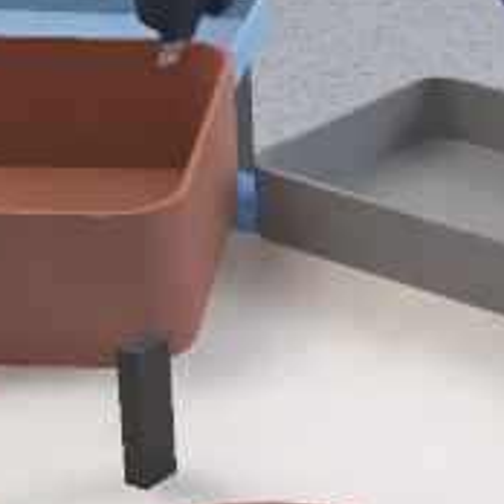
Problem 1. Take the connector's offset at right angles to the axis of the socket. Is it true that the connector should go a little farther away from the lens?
Yes
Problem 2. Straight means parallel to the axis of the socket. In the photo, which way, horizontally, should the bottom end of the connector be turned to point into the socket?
Right
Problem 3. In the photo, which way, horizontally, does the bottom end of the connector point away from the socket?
Left
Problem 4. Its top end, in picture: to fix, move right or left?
left
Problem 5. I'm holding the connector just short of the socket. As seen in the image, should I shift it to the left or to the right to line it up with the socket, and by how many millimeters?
To the left, 9.6 mm
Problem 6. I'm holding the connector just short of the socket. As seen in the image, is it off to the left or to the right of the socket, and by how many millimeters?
To the right, 9.6 mm
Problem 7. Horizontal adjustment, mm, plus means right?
-9.6 mm
